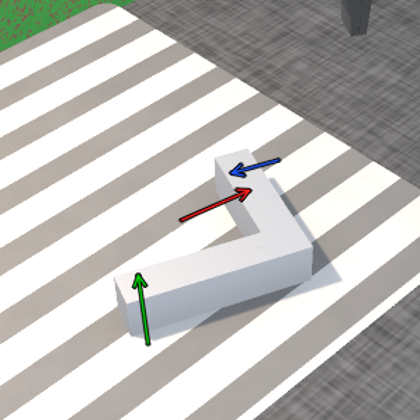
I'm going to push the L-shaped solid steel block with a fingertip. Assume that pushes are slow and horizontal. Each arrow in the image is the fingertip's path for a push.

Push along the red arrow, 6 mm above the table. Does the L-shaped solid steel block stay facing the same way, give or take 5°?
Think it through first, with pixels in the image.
The push goes from (181, 220) to (249, 190).
In the image, it goes mostly right.
The center of mass is at (231, 248). Projected to the push's height, it's at (231, 258).
The push's line passes above the center of mass.
Pushing right, above the center of mass, turns it clockwise.
Answer: No
